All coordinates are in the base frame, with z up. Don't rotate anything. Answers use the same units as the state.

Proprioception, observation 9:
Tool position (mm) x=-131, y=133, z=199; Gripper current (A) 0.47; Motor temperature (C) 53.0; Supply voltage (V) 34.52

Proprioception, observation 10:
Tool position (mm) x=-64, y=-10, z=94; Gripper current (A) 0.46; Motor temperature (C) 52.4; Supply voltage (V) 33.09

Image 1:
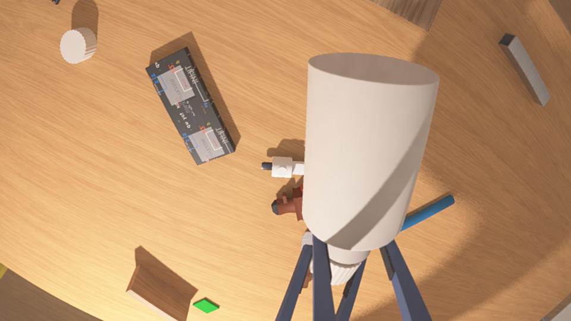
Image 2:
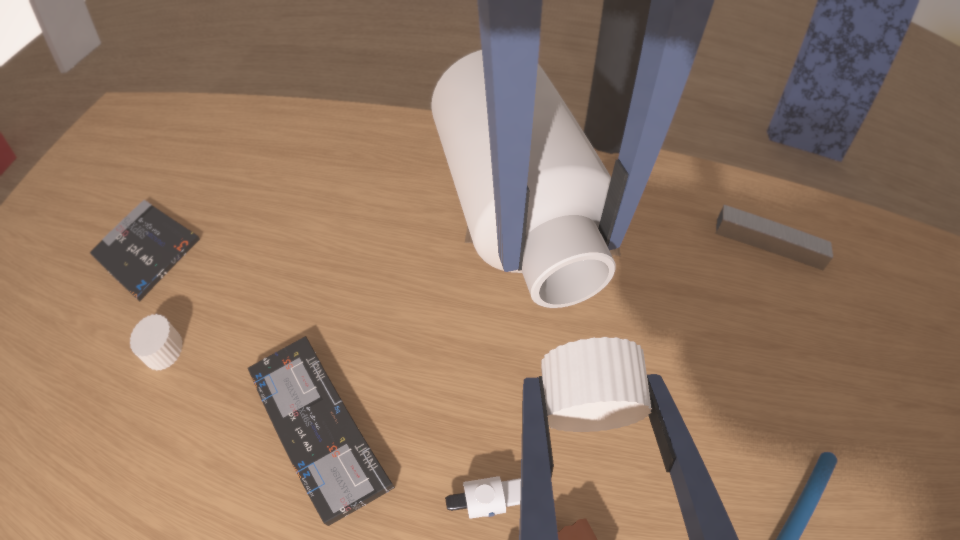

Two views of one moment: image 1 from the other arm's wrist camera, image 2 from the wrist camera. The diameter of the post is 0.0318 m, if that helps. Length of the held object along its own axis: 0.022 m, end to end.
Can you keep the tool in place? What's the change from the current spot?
x=0, y=0, z=0
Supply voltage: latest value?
33.09 V
